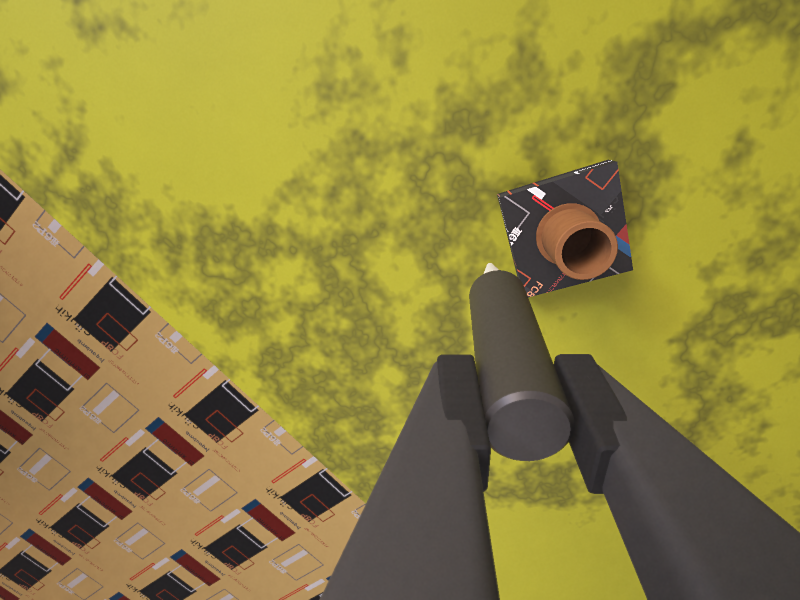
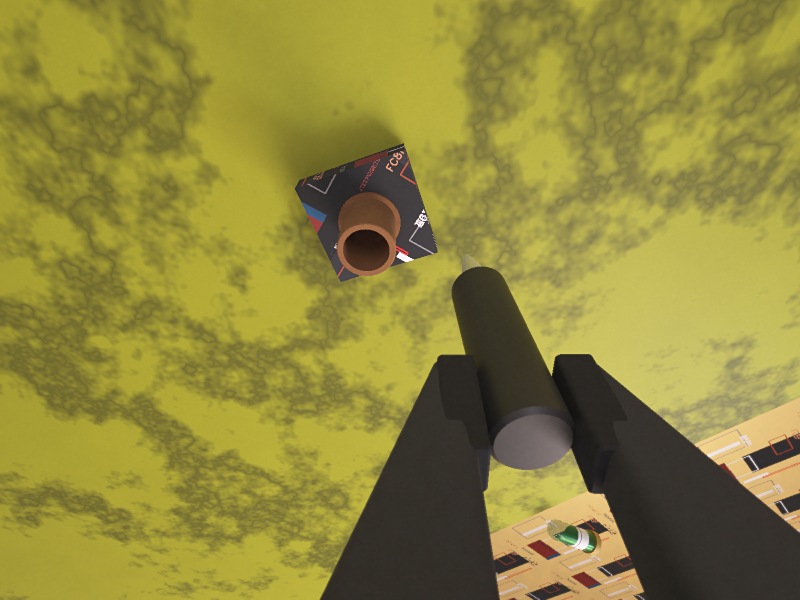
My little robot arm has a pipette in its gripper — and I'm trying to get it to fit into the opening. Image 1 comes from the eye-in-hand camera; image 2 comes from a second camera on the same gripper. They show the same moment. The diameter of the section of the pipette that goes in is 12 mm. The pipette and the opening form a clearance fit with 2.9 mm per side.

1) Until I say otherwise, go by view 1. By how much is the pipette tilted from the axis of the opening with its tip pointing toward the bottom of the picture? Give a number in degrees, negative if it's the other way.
-4

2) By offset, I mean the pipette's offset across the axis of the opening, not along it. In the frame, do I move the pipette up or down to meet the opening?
up

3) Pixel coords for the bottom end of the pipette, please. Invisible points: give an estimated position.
(490,266)

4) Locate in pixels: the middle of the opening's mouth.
(586,251)

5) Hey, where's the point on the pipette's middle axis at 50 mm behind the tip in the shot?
(506,337)

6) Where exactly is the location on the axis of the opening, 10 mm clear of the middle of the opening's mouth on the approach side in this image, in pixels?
(594,259)

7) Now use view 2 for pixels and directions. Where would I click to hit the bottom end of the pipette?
(466,257)

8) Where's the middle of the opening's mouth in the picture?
(366,250)

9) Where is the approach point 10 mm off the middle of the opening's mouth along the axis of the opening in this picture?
(364,263)

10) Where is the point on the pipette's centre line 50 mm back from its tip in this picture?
(495,338)

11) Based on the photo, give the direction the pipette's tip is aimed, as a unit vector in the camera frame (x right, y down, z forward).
[-0.02, -0.50, 0.86]

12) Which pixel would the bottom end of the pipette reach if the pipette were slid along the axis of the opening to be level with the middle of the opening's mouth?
(462,242)

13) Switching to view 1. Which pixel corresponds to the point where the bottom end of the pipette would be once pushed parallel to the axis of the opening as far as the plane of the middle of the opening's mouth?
(487,256)
